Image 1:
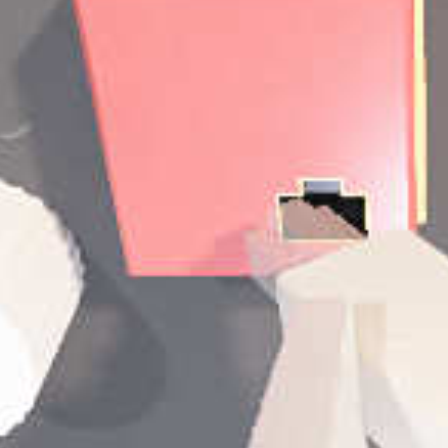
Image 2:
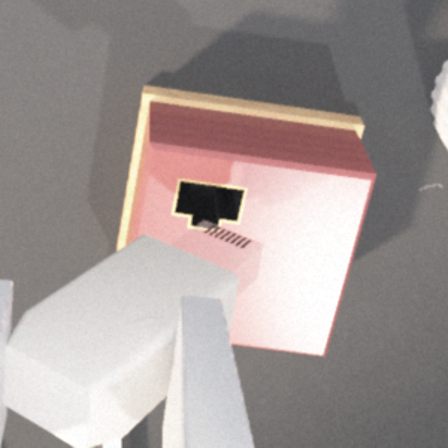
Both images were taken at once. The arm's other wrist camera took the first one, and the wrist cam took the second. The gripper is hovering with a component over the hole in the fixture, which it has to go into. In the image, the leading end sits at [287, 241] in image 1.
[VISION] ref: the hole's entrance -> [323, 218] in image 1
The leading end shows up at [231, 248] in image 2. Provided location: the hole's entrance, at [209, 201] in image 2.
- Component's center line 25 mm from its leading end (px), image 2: [151, 311]
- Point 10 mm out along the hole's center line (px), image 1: [318, 254]
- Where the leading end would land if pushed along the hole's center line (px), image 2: [226, 215]

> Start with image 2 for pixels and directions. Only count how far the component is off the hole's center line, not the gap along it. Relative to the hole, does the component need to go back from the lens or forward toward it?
Forward toward the lens, 3.4 mm.

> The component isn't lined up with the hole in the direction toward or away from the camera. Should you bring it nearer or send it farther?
Nearer
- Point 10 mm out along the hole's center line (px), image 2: [212, 230]
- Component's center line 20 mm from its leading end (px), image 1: [368, 309]

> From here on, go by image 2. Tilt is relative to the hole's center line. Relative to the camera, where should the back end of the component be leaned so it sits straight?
Away from the camera

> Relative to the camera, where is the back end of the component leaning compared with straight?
Toward the camera
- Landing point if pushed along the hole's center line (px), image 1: [295, 202]
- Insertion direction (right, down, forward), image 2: [0.00, -0.39, 0.92]

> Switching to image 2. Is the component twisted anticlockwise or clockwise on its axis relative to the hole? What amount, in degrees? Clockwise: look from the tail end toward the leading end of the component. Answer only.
Anticlockwise, 3°

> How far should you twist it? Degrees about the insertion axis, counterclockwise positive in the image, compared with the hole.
-3
